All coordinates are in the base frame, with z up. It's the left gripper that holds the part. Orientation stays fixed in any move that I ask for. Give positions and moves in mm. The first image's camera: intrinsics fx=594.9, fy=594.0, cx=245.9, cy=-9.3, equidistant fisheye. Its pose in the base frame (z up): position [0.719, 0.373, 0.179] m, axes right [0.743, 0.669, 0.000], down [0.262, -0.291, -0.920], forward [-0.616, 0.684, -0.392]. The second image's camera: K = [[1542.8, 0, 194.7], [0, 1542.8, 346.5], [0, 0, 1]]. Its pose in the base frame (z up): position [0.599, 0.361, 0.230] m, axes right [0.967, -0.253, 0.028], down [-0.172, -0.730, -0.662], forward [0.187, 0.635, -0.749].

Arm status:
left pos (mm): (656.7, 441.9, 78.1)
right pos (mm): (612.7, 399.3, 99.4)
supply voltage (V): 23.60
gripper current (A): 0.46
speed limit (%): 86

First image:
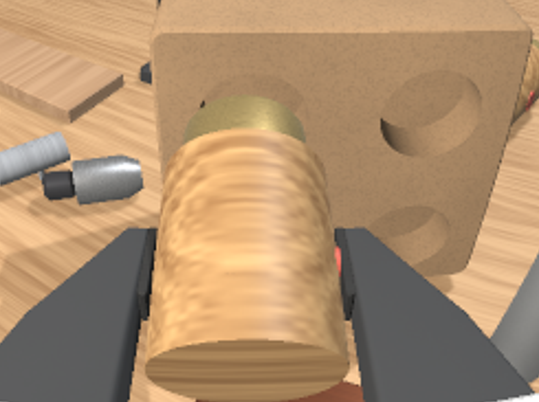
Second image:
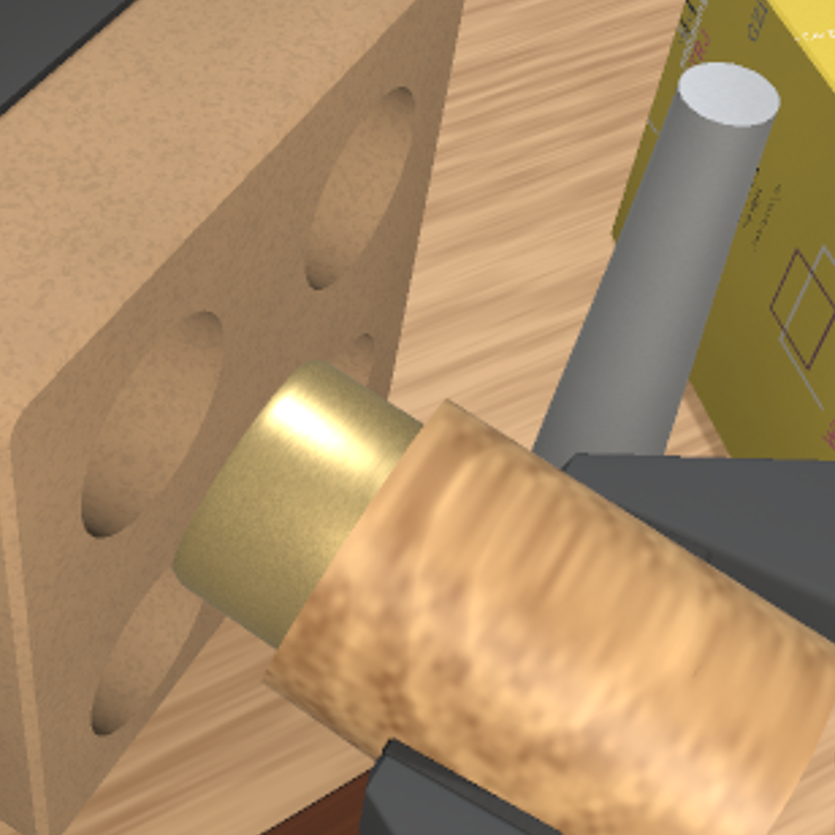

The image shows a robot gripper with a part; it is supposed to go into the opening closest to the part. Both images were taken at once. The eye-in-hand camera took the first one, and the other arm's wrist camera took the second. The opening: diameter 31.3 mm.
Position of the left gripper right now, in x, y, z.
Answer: (656.7, 441.9, 78.1)
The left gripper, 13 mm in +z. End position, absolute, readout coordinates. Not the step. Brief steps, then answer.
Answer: Now at (656.7, 441.9, 78.1)
Move by (0.0, 0.0, 13.0)
x: 656.7 + 0.0 = 656.7
y: 441.9 + 0.0 = 441.9
z: 78.1 + 13.0 = 91.1
So: (656.7, 441.9, 91.1)
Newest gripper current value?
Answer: 0.46 A
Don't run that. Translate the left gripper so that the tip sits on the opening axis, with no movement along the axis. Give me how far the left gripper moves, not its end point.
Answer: (1.9, 1.7, -5.2)
